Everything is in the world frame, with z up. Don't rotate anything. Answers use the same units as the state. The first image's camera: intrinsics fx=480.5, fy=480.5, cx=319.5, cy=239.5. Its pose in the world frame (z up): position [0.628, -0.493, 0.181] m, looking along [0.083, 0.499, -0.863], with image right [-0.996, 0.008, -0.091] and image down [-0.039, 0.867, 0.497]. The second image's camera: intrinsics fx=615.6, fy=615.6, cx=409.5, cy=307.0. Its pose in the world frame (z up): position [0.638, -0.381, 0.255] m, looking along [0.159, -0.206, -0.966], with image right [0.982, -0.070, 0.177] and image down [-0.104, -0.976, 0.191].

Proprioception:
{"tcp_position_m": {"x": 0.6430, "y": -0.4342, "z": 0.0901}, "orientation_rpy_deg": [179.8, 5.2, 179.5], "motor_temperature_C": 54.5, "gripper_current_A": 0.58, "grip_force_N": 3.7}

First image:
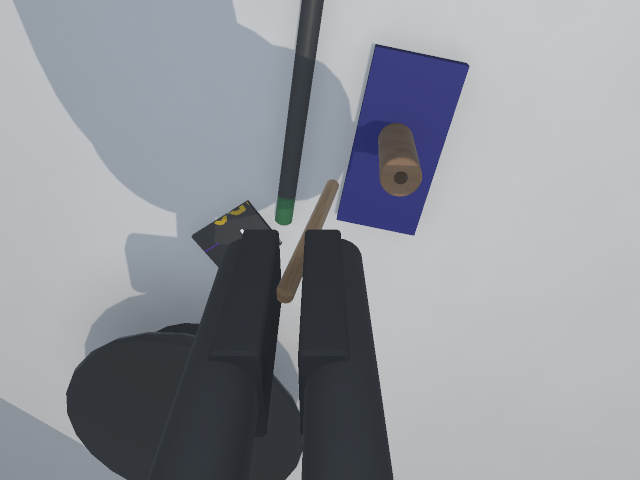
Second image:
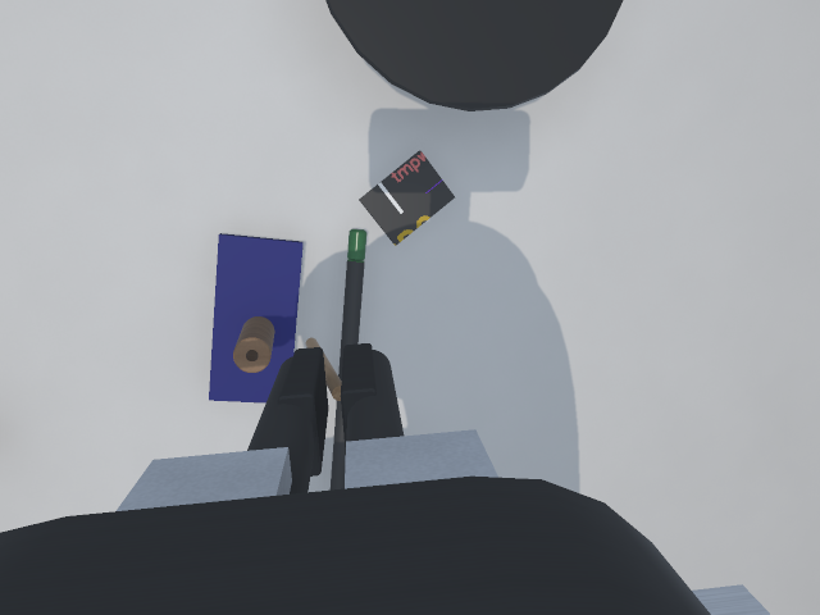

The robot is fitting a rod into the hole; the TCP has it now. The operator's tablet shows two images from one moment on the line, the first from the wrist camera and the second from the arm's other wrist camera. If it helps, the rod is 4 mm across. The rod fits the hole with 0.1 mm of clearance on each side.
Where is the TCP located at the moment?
{"x": 0.6430, "y": -0.4342, "z": 0.0901}
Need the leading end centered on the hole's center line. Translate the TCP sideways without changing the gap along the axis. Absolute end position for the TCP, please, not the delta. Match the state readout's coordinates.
{"x": 0.6225, "y": -0.4366, "z": 0.0901}
